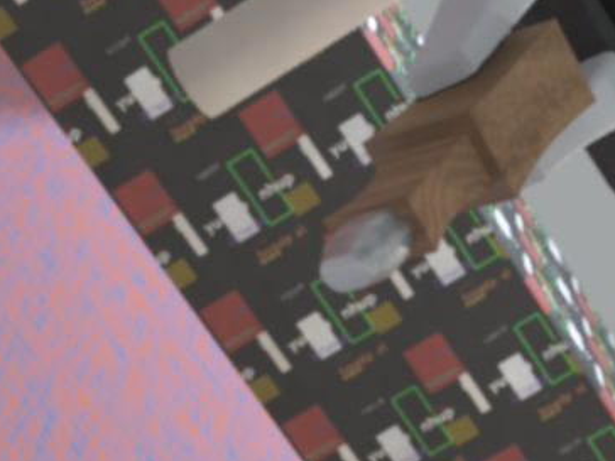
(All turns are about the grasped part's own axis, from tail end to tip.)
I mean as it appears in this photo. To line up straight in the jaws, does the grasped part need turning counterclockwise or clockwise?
counterclockwise
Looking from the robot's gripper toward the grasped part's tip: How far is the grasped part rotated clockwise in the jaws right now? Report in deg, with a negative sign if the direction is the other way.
-5.4
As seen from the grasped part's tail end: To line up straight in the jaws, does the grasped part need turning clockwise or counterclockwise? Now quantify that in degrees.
5.4° clockwise
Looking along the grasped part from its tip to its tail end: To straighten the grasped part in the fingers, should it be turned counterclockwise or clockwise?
counterclockwise
